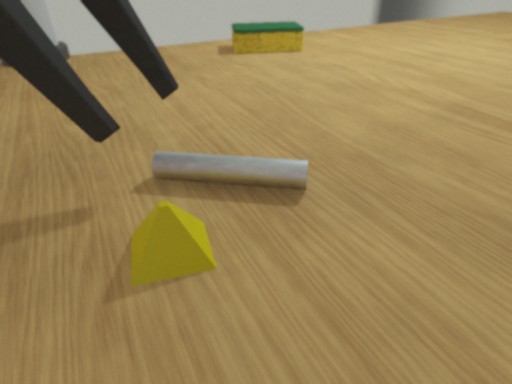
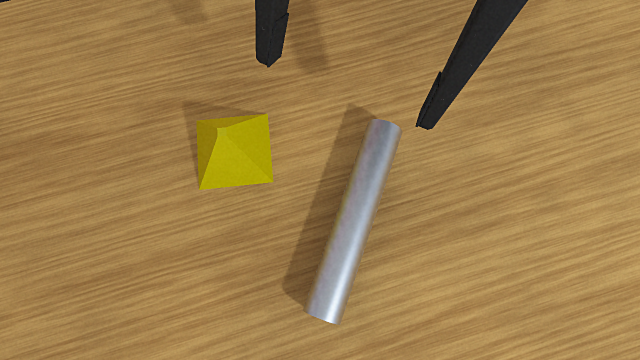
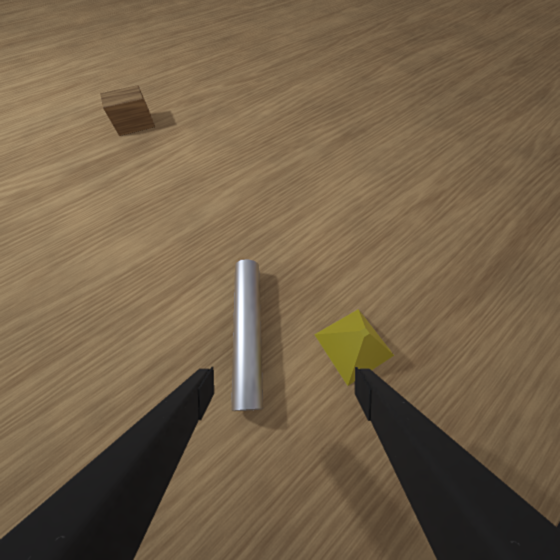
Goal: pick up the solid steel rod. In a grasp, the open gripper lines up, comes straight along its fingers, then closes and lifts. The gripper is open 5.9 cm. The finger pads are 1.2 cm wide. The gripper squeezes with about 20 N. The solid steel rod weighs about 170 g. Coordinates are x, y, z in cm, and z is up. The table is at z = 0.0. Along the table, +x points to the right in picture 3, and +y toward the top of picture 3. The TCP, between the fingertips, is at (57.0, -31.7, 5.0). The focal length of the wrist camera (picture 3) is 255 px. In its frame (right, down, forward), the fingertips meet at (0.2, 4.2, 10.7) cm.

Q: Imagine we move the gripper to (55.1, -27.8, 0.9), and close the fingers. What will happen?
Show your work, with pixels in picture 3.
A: Open fingertips: (207, 323) and (300, 323)
Their height above the table: 0.9 cm
Way in: clear.
The fingers overlap it by 1.4 cm from their tips.
Width at the pads: 1.7 cm
Once gripped, the pads press on it head-on.
Weight: about 170 g
Center of mass: (247, 328)
The pads can hold that.
Answer: It's held firmly, and lifts cleanly.
